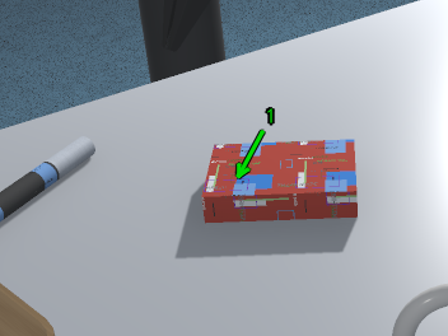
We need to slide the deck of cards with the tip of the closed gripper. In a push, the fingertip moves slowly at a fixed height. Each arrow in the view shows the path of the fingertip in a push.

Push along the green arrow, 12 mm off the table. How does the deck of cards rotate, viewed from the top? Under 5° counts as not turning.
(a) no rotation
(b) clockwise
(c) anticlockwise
c
